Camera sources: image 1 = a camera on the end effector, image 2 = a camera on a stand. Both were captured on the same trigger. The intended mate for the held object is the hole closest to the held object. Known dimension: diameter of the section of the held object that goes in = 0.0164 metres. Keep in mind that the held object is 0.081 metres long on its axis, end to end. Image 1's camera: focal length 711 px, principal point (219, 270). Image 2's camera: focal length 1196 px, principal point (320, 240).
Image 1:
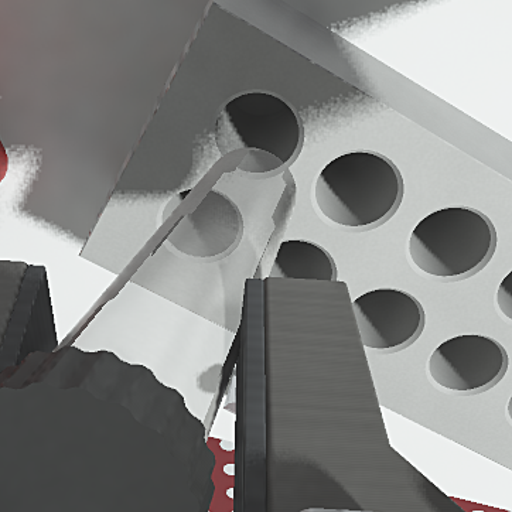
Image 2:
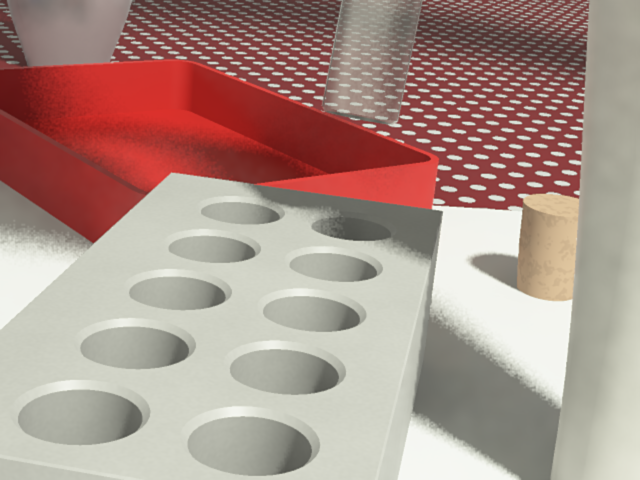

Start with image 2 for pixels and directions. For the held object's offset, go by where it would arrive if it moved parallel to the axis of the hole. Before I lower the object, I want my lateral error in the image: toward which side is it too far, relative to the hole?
The left.

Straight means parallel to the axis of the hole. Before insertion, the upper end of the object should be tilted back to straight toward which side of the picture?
Left

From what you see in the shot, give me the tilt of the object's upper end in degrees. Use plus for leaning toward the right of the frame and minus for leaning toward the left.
5°

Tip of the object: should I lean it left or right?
Right.

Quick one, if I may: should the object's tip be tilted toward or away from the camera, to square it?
Away

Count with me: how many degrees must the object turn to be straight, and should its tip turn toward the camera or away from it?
11 degrees, away from the camera.

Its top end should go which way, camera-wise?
Toward the camera.
